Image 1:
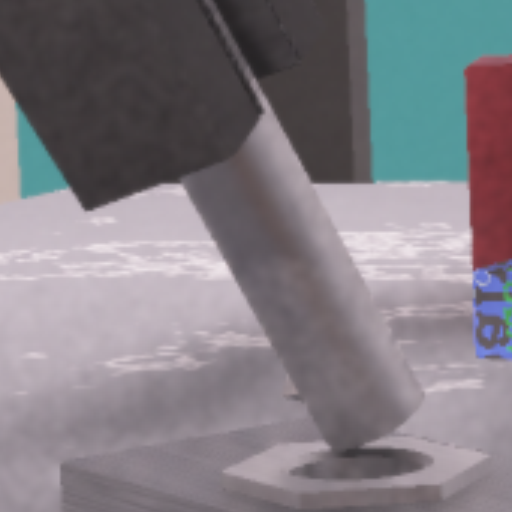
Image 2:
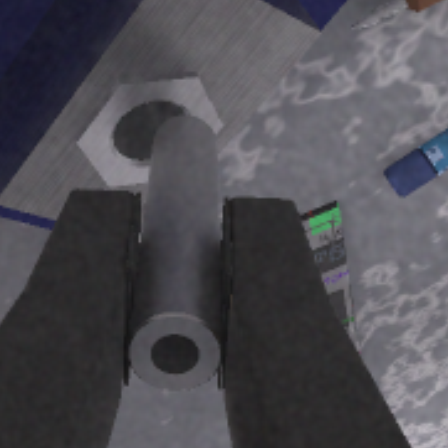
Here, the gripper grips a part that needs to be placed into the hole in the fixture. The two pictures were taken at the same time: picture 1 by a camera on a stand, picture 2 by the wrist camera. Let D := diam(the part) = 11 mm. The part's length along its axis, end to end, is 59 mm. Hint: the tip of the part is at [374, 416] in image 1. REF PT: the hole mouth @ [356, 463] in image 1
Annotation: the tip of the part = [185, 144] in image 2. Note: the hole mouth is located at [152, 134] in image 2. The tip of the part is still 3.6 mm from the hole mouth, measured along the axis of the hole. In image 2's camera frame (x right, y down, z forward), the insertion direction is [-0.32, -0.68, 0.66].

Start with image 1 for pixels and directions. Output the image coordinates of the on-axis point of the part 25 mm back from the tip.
[258, 205]

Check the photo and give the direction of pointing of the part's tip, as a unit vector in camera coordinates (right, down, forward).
[0.46, 0.85, 0.26]

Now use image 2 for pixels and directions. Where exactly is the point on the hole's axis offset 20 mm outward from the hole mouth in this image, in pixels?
[189, 215]

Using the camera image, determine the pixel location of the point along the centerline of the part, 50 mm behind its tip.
[177, 308]

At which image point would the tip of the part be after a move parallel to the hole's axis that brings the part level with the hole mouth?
[178, 131]

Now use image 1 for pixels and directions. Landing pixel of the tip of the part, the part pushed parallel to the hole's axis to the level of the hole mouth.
[376, 453]

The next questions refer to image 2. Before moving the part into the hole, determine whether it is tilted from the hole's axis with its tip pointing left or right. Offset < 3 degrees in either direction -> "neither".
right

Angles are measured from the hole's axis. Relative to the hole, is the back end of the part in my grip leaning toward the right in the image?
No

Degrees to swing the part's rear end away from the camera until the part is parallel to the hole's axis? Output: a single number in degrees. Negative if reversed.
+25

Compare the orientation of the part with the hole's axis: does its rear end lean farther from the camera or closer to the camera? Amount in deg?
closer, 25 degrees

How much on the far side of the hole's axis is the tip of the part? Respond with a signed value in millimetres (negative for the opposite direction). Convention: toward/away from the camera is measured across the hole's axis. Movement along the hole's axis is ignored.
+2.1

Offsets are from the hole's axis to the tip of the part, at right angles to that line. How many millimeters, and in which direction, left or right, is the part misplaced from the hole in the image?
4.4 mm, right

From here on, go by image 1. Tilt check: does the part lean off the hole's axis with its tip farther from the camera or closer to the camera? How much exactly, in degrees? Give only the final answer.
farther, 14 degrees

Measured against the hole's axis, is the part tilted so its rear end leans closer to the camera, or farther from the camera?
closer
